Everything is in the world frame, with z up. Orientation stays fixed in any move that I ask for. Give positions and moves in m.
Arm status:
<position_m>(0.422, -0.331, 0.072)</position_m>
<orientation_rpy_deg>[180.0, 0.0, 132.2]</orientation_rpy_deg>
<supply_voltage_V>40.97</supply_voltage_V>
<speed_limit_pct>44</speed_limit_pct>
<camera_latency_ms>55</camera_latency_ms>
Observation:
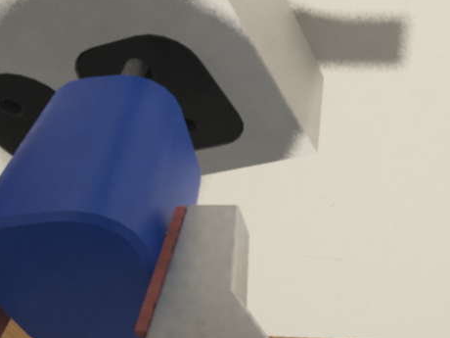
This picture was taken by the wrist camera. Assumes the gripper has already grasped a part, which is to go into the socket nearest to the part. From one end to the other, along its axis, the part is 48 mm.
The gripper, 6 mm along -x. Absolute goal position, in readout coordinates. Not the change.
(0.416, -0.331, 0.072)
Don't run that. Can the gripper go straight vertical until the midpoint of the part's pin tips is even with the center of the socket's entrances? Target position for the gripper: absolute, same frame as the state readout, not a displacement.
(0.422, -0.331, 0.066)
